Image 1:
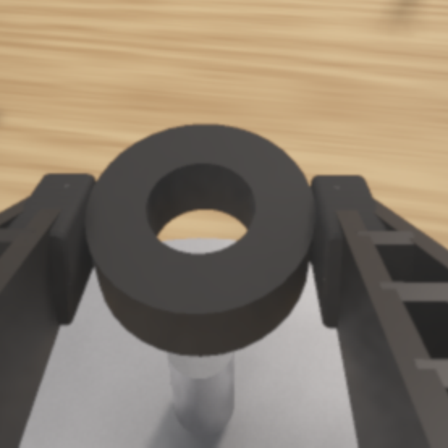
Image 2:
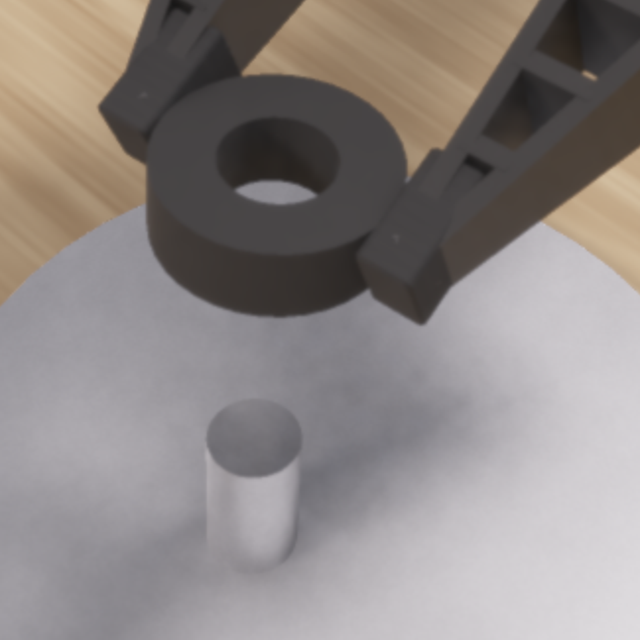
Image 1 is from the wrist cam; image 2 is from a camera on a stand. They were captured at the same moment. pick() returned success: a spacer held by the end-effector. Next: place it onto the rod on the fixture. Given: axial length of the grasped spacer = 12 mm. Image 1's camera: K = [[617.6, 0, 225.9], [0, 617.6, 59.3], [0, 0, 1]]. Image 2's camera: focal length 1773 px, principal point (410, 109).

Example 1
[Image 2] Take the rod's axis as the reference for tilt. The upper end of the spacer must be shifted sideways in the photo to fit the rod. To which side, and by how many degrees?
Left, 2°
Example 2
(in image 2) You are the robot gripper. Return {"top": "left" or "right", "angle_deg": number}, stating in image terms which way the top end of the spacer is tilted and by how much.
{"top": "right", "angle_deg": 2}
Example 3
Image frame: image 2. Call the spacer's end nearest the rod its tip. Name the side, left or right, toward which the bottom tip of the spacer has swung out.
left
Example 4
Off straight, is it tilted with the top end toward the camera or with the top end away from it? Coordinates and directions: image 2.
Top away
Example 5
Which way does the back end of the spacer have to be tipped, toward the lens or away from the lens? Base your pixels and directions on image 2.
Toward the lens
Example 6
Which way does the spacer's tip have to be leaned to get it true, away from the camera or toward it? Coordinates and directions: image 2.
Away
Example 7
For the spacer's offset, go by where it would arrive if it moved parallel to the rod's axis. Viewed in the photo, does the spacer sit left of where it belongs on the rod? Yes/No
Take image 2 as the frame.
No
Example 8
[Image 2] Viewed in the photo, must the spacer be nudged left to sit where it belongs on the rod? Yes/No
Yes
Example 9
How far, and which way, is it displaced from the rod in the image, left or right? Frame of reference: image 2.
1.9 mm right
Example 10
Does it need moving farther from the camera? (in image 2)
No.
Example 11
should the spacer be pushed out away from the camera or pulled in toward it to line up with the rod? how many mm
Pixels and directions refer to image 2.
pulled in toward the camera, 6.5 mm
